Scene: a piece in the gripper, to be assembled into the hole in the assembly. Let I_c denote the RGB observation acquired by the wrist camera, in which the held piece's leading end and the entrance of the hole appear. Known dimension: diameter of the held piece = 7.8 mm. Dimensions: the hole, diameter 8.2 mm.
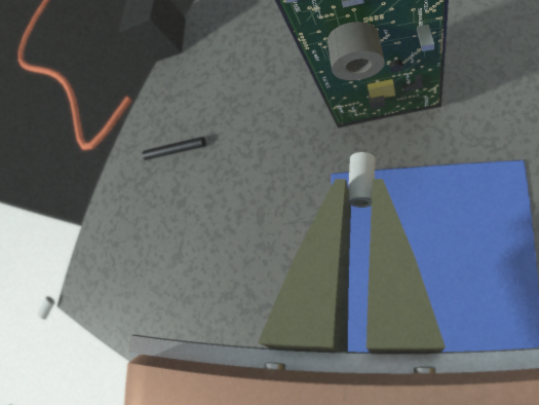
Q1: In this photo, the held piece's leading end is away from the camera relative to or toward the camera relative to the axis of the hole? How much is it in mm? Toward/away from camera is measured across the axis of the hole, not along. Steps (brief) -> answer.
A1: Leading end at [362, 158], hole at [358, 66]
Gap along the axis ≈ 33.7 mm
Pushed straight in, it lands at [346, 67]
Its miss has a component of 0.9 px toward the camera
Scale that way ≈ 1.57 px/mm
Offset = 0.9 / 1.57 = 0.6 mm
Final answer: Toward, 0.6 mm
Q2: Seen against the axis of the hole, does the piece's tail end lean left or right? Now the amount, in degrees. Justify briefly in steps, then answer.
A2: Leading end at [362, 158]
10 mm back along its center line: [361, 187]
If it were straight, that would be at [368, 189]
The difference has a component of 6.3 px left
At about 3.33 px/mm, that's 6.3 / 3.33 = 1.9 mm
Its tail end leans asin(1.9 / 10) = 11° that way, so its leading end points right
Final answer: Left, 11 deg
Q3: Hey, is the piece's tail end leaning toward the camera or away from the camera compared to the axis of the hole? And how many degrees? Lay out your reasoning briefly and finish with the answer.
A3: If it were straight, the piece would be seen about 70° from end-on
It's seen about 61° from end-on
Its tail end leans 70 - 61 = 9° toward the camera, so its leading end points away from the camera
Final answer: Toward, 9 deg
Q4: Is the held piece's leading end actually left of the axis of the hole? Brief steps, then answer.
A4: Leading end at [362, 158], hole at [358, 66]
Gap along the axis ≈ 33.7 mm
Pushed straight in, it lands at [346, 67]
Its miss has a component of 11.7 px left
Scale that way ≈ 2.96 px/mm
Offset = 11.7 / 2.96 = 4.0 mm
Final answer: Yes
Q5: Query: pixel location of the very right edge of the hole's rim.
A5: [370, 64]
